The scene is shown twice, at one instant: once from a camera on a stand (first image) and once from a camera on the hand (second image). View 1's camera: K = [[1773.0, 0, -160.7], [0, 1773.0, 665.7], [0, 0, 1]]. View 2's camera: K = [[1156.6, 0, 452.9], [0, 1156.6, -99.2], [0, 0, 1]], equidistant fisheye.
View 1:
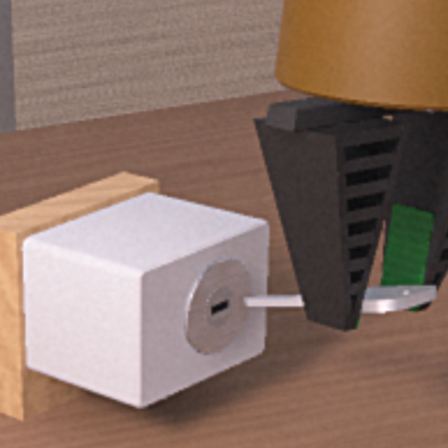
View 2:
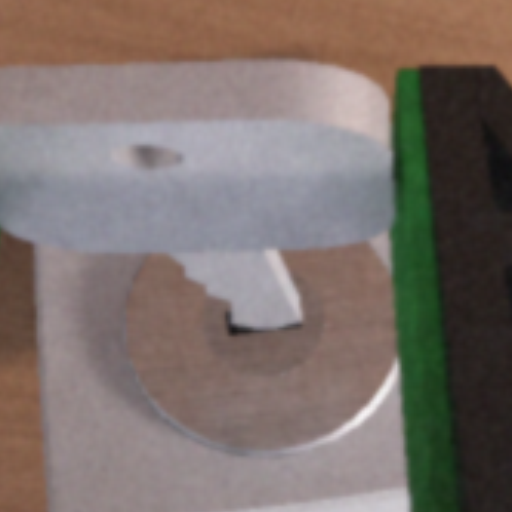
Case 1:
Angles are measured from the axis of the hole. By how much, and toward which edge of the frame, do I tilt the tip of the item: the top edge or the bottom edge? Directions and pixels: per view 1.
14° toward the top edge
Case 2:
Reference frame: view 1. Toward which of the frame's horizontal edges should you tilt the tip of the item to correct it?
Toward the top edge
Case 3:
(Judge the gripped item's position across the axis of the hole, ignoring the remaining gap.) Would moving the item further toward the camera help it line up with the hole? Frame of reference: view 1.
No
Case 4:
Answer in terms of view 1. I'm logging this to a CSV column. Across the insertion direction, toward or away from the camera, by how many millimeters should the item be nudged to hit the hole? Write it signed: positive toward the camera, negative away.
-2
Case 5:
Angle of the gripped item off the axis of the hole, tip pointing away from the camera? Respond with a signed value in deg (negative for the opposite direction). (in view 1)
0
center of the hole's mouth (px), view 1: (219, 307)
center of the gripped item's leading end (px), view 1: (246, 301)
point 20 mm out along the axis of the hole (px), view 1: (270, 321)
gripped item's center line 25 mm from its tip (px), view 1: (316, 300)
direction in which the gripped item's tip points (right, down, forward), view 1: [-0.67, -0.13, 0.73]
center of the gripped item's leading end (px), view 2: (266, 317)
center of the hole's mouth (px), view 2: (263, 319)
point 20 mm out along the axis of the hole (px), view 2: (254, 234)
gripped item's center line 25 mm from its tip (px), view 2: (227, 257)
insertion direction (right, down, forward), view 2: [-0.10, 0.70, 0.71]
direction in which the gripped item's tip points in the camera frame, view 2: [-0.03, 0.52, 0.85]
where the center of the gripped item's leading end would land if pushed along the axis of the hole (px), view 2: (270, 356)
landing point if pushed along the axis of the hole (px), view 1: (219, 293)
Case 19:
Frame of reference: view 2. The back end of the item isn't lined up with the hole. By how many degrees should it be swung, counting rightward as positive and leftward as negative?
+6°
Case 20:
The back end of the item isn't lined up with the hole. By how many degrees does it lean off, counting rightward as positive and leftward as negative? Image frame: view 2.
-6°
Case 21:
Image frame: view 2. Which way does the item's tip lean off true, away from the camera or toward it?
Away
